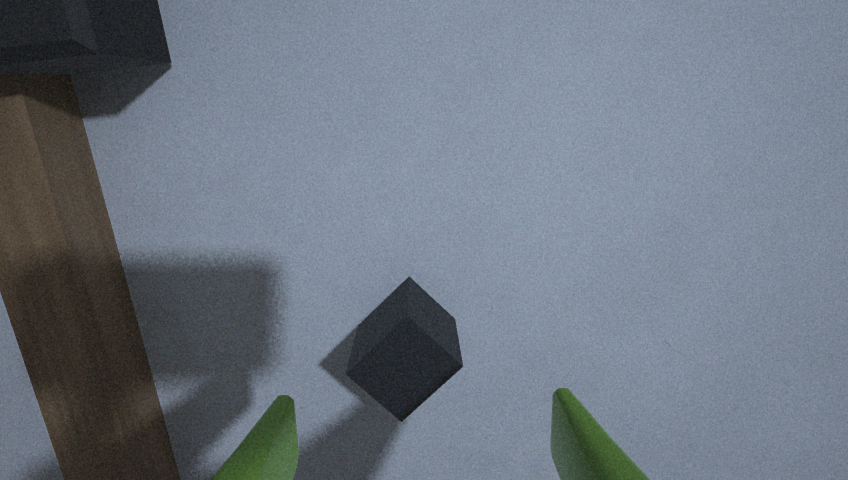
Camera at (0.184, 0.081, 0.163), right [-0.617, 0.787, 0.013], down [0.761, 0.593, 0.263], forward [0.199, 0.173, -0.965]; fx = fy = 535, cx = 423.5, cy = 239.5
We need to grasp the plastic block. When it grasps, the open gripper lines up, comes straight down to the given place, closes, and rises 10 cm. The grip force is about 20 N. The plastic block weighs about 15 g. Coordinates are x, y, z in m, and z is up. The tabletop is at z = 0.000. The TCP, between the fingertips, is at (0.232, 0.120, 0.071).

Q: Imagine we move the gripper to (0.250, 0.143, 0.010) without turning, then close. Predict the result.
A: A finger catches its edge, and pushes it aside.
